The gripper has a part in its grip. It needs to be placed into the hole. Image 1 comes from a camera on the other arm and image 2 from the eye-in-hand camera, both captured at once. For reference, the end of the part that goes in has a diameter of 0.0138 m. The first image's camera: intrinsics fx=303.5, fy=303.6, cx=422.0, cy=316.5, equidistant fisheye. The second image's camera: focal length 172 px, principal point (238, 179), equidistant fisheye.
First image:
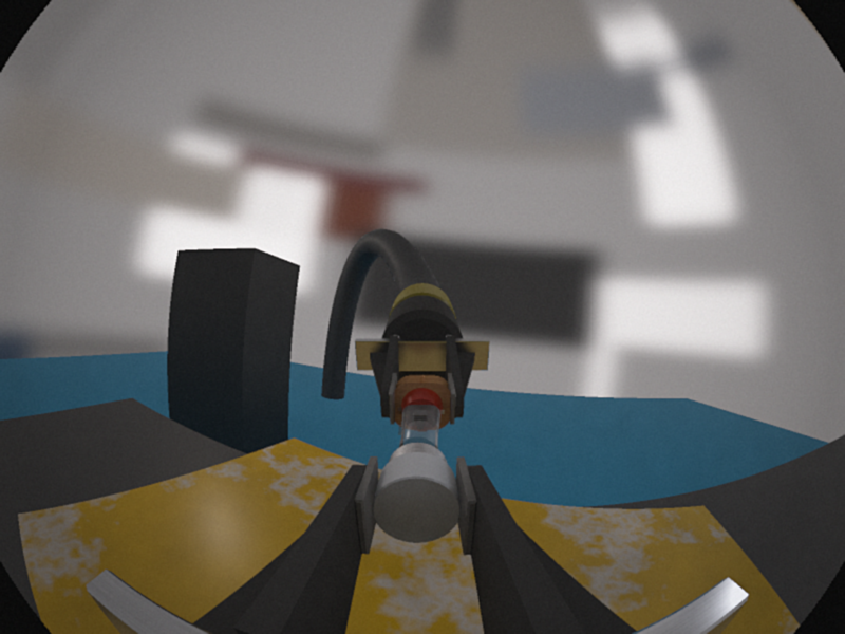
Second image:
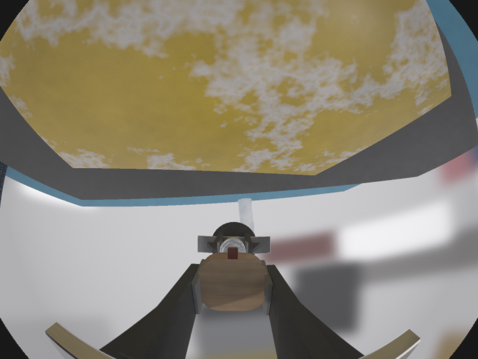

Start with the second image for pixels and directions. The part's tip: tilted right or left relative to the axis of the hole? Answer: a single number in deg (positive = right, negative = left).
-2

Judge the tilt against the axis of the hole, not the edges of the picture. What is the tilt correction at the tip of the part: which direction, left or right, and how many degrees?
Right, 2°

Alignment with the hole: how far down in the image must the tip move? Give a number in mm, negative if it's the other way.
0.3

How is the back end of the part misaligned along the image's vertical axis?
Tilted down

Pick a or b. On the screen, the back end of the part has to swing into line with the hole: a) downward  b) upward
b

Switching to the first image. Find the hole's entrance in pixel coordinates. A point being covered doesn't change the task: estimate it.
(417, 468)

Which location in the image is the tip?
(418, 452)

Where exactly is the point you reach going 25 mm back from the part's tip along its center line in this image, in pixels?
(420, 421)

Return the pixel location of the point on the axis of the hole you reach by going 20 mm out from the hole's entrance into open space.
(418, 443)

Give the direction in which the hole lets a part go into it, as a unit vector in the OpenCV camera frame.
[0.00, 0.00, -1.00]

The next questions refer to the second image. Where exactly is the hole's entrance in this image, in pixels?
(232, 253)

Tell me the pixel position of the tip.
(232, 255)

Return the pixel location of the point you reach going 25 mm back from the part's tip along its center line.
(232, 266)

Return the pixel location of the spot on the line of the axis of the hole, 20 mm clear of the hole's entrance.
(231, 257)

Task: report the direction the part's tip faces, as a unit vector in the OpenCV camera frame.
[-0.04, 0.17, 0.98]

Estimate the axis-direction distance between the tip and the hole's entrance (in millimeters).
12.0

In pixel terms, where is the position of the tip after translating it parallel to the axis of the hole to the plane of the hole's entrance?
(232, 252)

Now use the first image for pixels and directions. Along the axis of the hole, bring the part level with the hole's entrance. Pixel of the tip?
(417, 468)

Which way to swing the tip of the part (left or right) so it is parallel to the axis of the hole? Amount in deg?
1° right

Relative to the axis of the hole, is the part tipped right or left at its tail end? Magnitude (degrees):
1° right
